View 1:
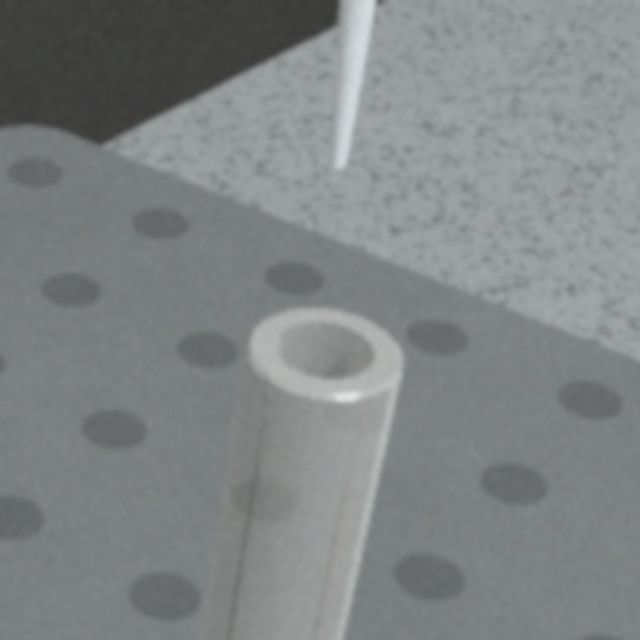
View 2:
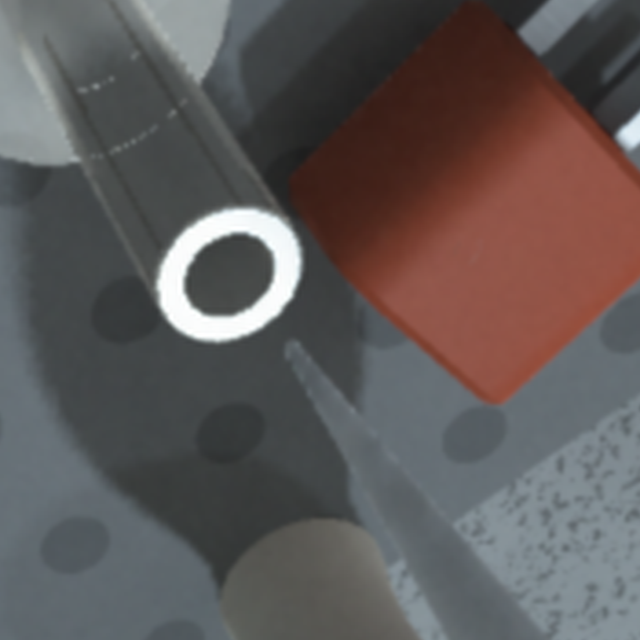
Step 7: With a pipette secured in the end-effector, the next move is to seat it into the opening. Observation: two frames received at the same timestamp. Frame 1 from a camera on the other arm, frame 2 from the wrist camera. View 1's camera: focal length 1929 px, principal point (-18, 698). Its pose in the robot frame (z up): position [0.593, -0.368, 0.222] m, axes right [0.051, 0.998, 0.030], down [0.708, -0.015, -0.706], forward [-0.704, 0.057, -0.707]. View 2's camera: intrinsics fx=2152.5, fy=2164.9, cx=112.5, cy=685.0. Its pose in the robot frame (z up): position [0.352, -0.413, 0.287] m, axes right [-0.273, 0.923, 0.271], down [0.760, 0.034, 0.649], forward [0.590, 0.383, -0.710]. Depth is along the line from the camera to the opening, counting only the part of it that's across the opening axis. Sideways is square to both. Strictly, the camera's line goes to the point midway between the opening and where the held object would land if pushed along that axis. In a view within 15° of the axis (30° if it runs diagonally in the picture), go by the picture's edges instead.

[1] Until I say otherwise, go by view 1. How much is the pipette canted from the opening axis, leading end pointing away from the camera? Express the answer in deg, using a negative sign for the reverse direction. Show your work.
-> Leading end at (337, 164)
10 mm back along its center line: (350, 56)
If it were straight, that would be at (356, 60)
The difference has a component of 3.7 px away from the camera
At about 5.36 px/mm, that's 3.7 / 5.36 = 0.7 mm
Its tail end leans asin(0.7 / 10) = 4° that way, so its leading end points toward the camera
Answer: -4
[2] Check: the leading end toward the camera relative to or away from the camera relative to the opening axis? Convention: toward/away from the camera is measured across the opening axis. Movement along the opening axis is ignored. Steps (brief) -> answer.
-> View 1: leading end at (337, 164), opening at (325, 350)
View 2: leading end at (290, 347), opening at (229, 275)
Let g be the gap along the axis, d the offset away from view 1's camera, and s the offset to the right in view 1
s ≈ -1.9 mm
In view 1 it looks 16.3 mm out along the axis: 0.83 g + 0.56 d = 16.3
In view 2 it looks 1.4 mm across the axis (right is positive): 0.87 d + 0.49 s = 1.4
Solving: g = 17.8 mm, d = 2.7 mm
Answer: away
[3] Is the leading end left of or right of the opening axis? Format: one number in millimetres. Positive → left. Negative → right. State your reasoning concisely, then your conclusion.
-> Leading end at (337, 164), opening at (325, 350)
Gap along the axis ≈ 17.8 mm
Pushed straight in, it lands at (307, 331)
Its miss has a component of 20.1 px left
Scale that way ≈ 10.51 px/mm
Offset = 20.1 / 10.51 = 1.9 mm
Answer: 1.9
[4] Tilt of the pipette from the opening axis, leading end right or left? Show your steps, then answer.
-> Leading end at (337, 164)
10 mm back along its center line: (350, 56)
If it were straight, that would be at (356, 60)
The difference has a component of 5.9 px left
At about 11.67 px/mm, that's 5.9 / 11.67 = 0.5 mm
Its tail end leans asin(0.5 / 10) = 3° that way, so its leading end points right
Answer: right
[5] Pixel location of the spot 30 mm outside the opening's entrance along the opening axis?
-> (380, 54)
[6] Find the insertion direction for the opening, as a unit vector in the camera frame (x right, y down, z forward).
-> [-0.03, 0.71, 0.71]
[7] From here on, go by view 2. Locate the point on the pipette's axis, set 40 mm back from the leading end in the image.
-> (464, 595)
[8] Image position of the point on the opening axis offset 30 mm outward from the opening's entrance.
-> (337, 455)
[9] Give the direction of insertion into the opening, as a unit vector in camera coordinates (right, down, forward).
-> [-0.27, -0.65, 0.71]
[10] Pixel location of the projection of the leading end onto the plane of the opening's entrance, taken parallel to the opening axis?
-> (229, 246)
